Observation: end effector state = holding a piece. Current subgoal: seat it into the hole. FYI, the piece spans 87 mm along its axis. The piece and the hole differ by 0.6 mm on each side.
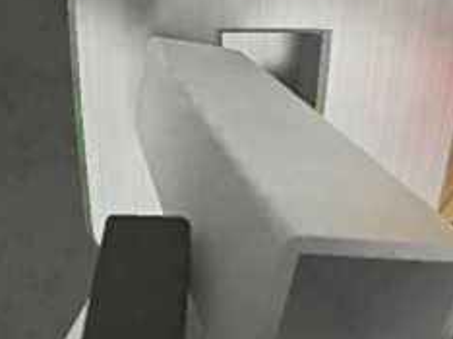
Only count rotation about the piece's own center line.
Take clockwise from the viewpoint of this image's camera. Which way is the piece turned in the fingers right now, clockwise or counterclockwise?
Clockwise
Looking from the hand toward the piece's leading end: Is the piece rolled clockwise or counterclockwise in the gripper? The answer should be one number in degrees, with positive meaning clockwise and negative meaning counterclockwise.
10
